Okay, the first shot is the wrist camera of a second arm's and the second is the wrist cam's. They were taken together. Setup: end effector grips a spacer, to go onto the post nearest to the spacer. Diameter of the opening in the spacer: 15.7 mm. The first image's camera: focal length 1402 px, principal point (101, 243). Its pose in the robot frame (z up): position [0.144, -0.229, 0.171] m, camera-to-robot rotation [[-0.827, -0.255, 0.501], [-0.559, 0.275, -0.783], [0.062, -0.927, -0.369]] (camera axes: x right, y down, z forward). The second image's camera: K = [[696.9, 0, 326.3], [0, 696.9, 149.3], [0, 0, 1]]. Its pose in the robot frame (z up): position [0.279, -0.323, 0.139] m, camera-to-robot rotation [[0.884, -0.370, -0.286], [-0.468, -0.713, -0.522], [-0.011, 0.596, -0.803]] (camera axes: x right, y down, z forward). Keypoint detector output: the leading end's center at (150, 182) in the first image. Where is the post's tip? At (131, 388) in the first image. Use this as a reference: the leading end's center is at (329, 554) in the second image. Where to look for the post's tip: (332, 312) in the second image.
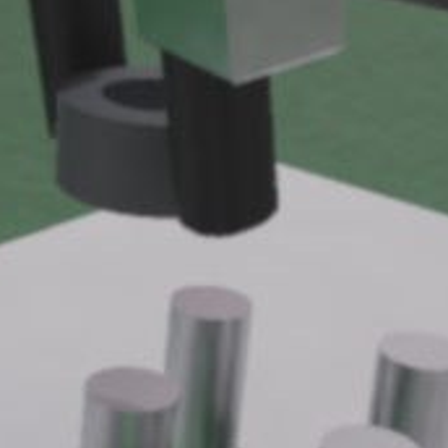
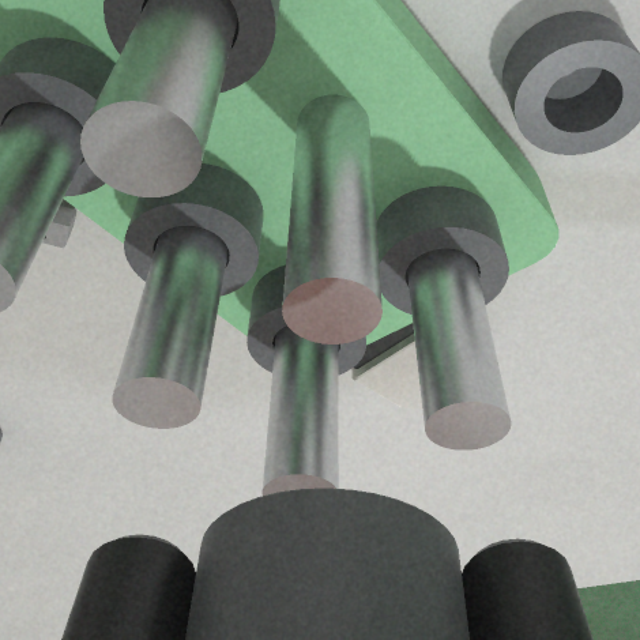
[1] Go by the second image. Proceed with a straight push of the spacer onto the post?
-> Yes. It's lined up and straight, so push it straight on.
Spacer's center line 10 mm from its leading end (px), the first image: (155, 116)
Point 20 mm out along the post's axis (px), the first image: (141, 267)
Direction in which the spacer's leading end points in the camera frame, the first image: [-0.05, 0.92, 0.39]
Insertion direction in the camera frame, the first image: [-0.06, 0.93, 0.37]
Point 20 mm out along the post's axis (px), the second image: (331, 440)
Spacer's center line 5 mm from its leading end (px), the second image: (328, 606)
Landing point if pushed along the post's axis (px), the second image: (331, 313)
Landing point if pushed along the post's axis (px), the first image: (134, 388)
